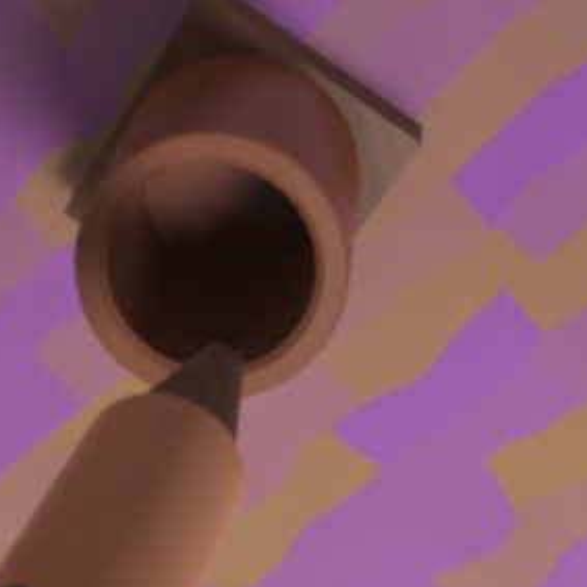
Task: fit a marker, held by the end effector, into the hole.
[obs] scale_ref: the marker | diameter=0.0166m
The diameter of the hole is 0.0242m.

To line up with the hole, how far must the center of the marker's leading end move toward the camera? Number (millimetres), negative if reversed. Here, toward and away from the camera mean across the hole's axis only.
2.1

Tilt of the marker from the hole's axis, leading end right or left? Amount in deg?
Right, 7°

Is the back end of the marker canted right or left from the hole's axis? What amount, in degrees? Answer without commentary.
Left, 7°

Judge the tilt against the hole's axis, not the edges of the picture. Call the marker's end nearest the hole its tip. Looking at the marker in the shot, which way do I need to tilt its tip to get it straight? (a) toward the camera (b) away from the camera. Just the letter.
b

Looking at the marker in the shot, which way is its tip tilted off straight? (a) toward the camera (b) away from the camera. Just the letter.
a

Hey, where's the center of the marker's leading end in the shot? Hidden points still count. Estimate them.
[238, 333]

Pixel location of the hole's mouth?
[210, 271]

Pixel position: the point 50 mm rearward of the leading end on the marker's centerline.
[117, 551]

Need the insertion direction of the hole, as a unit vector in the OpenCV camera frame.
[0.13, -0.51, 0.85]

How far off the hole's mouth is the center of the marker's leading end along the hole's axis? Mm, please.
11.3 mm

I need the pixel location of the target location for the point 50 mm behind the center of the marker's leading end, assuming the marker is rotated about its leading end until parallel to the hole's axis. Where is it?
[191, 522]

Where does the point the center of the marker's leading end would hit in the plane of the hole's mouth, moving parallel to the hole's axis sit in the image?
[246, 300]
